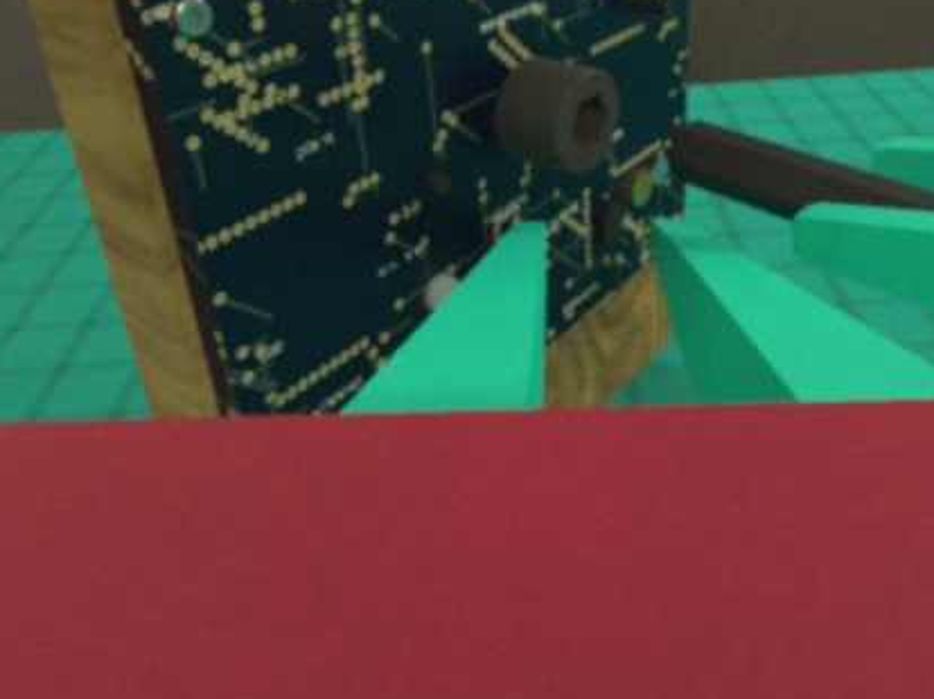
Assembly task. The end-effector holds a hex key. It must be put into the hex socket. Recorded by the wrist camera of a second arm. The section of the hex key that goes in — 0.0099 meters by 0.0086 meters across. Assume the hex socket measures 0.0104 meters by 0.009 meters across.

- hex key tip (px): (683, 148)
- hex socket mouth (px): (589, 123)
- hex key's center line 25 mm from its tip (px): (825, 196)
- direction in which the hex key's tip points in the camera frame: [-0.70, -0.29, 0.66]
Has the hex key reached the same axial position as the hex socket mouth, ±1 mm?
no
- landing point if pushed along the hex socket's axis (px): (587, 124)
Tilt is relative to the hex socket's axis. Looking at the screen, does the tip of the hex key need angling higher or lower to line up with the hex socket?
Lower
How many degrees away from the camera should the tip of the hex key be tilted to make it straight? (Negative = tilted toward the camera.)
-8°
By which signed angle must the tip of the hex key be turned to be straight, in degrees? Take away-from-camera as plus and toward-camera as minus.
-8°
